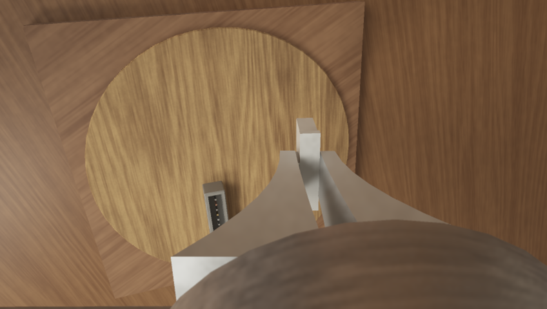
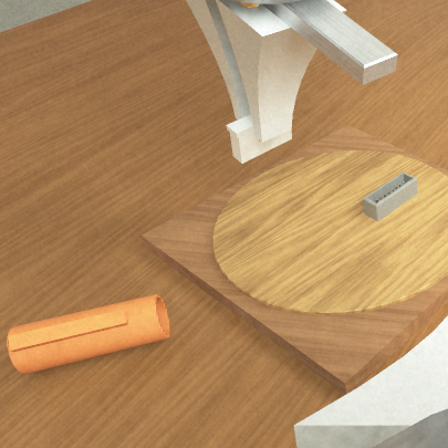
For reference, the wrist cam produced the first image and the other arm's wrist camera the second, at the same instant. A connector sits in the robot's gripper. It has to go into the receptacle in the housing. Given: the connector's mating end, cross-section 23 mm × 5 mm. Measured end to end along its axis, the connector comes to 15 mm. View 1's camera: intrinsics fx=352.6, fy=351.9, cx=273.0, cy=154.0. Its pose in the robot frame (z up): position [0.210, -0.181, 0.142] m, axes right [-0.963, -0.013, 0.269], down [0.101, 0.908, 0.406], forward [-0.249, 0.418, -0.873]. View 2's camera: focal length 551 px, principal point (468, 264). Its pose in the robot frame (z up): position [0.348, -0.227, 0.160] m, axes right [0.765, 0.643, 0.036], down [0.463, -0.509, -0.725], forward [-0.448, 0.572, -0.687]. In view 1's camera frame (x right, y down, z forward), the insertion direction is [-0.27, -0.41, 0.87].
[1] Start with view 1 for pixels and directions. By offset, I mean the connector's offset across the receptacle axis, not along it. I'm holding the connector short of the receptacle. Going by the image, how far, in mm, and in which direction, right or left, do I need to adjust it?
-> 38 mm, left
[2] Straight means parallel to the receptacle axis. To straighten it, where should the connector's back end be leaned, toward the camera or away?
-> It should be leaned away from the camera.
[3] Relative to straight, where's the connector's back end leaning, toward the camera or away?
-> It's leaning toward the camera.
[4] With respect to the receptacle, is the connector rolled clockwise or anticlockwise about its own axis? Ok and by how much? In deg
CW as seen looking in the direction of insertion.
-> 1° clockwise
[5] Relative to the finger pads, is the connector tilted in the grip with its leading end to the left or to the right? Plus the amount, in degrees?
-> 0°
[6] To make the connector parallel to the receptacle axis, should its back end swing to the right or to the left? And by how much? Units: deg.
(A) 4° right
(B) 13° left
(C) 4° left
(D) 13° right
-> D
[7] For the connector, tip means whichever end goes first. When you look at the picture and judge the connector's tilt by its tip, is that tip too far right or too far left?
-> The tip is too far right.
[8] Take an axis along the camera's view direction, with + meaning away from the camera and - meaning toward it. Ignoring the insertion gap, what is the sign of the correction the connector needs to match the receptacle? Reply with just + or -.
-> +
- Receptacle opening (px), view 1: (218, 219)
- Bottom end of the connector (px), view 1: (304, 151)
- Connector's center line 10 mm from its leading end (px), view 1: (307, 165)
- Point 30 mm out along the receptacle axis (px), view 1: (230, 269)
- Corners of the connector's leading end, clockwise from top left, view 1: (296, 117), (312, 117), (311, 182), (296, 183)
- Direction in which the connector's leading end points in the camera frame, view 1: [-0.02, -0.42, 0.91]
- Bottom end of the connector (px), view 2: (263, 147)
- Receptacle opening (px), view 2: (390, 187)
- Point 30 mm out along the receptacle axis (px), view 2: (385, 125)
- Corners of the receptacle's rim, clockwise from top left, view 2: (366, 197), (403, 173), (413, 178), (376, 203)
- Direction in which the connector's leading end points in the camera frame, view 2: [-0.22, 0.59, 0.78]
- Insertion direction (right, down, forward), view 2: [-0.04, 0.73, 0.69]
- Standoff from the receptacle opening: 27 mm
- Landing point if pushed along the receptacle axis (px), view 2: (277, 203)
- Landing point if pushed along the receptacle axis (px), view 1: (280, 124)
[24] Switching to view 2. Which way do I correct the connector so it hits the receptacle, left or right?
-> right
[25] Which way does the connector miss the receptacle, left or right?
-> left
